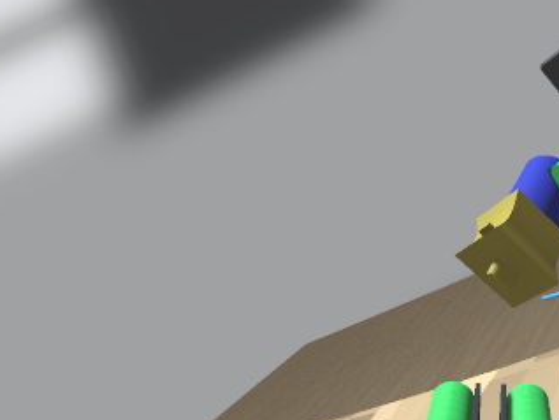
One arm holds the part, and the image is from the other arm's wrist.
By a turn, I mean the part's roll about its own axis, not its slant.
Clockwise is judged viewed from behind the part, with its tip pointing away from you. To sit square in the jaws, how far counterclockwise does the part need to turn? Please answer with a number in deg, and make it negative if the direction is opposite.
0
